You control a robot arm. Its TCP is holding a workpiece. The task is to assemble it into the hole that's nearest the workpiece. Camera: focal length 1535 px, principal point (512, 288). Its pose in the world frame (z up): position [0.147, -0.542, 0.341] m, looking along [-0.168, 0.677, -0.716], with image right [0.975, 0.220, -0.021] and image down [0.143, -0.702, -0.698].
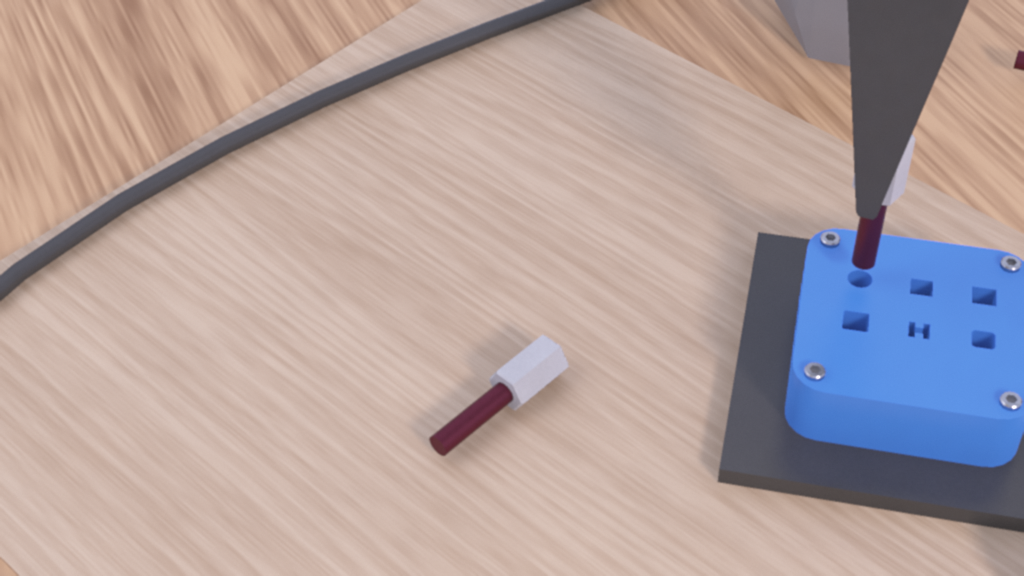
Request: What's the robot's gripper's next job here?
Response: It's lined up and straight, so guide it straight in.
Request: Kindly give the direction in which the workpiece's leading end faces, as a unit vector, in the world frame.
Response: [0.00, 0.00, -1.00]
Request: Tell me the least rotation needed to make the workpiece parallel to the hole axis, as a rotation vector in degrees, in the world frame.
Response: [0, 0, 0]
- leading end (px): (863, 261)
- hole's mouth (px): (859, 278)
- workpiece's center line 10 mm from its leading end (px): (869, 233)
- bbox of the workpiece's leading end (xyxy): [851, 253, 875, 270]
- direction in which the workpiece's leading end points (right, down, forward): [0.02, 0.70, 0.72]
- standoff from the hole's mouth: 0.62 cm
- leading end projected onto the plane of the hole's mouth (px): (859, 278)
